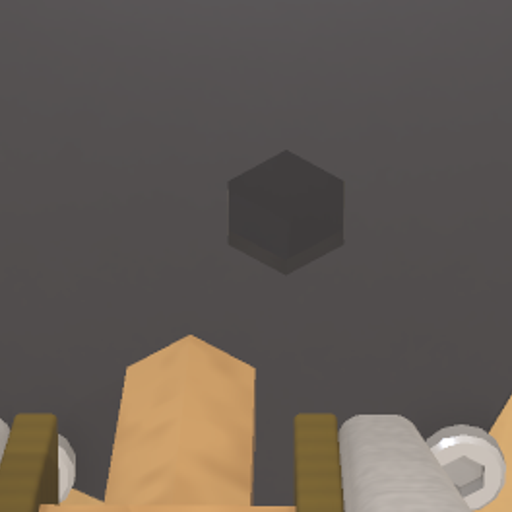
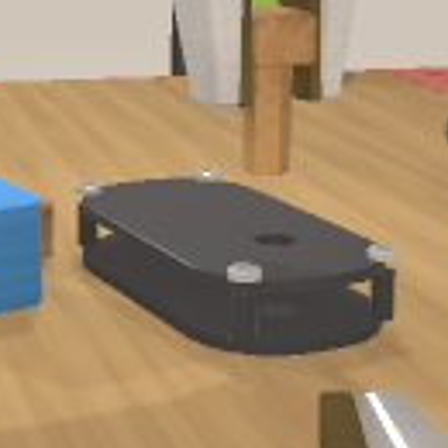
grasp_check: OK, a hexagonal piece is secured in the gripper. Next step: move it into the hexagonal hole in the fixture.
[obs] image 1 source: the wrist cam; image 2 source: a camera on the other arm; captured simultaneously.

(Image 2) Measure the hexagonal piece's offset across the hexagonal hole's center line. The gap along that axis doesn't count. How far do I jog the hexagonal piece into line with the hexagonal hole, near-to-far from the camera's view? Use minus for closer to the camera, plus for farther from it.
+8.6 mm
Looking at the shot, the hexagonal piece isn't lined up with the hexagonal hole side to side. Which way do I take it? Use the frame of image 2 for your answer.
Right
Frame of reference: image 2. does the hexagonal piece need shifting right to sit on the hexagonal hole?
yes
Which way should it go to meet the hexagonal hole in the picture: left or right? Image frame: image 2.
Right
